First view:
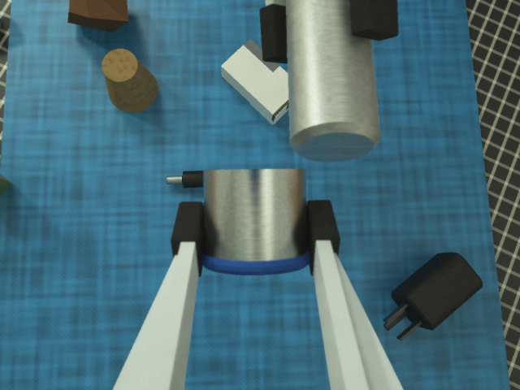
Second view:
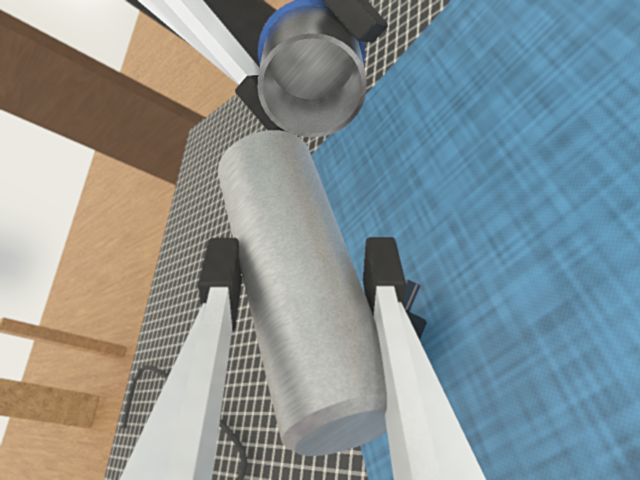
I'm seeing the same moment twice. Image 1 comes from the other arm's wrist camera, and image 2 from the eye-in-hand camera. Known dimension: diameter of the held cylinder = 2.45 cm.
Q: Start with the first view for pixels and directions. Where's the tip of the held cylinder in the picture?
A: (335, 148)

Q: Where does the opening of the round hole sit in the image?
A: (254, 169)

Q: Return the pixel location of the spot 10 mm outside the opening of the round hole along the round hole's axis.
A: (254, 131)

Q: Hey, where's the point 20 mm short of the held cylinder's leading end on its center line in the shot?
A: (331, 83)

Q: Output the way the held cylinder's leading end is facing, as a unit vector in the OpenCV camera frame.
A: [0.00, 0.95, -0.30]

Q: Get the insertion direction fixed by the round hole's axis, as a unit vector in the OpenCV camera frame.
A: [0.01, 1.00, 0.05]

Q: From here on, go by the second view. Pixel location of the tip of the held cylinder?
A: (263, 161)

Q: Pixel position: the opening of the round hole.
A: (312, 88)

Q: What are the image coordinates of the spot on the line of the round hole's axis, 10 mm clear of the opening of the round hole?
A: (312, 105)

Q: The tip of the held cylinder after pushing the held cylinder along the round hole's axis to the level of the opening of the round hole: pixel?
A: (264, 151)

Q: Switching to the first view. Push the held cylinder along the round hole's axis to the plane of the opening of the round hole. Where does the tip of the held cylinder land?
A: (335, 168)

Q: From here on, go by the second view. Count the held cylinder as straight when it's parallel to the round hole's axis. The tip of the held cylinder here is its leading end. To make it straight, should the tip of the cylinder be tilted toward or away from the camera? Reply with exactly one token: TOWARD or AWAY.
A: AWAY

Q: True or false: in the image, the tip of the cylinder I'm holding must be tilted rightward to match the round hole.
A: True

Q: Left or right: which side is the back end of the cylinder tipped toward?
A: Right

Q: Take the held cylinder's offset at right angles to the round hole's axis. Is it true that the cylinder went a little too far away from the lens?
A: Yes

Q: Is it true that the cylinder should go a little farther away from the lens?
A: No

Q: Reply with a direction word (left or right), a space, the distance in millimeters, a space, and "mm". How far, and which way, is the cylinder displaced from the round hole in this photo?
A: left 11.4 mm

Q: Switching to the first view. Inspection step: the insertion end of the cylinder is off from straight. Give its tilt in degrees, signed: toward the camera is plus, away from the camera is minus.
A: 21°

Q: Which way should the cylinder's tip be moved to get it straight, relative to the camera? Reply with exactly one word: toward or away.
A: away
